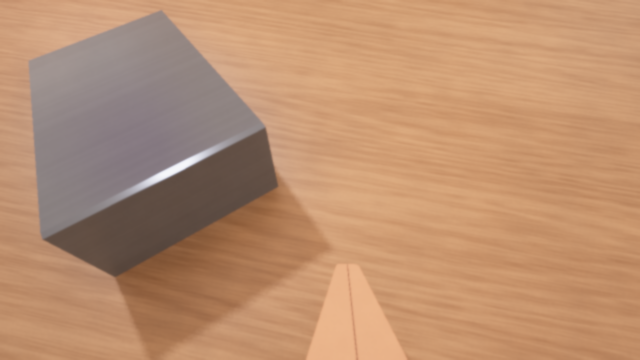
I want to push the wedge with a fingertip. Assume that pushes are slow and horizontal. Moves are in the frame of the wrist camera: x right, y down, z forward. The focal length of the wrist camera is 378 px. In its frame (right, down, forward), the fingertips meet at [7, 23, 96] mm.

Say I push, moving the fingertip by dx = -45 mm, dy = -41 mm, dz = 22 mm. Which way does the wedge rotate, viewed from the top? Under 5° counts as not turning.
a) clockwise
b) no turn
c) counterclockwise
c

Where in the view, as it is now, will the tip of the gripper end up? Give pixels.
[198, 122]

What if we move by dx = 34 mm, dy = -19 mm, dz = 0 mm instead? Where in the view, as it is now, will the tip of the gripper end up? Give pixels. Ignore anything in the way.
[480, 195]

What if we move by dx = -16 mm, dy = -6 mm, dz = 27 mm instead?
[292, 230]
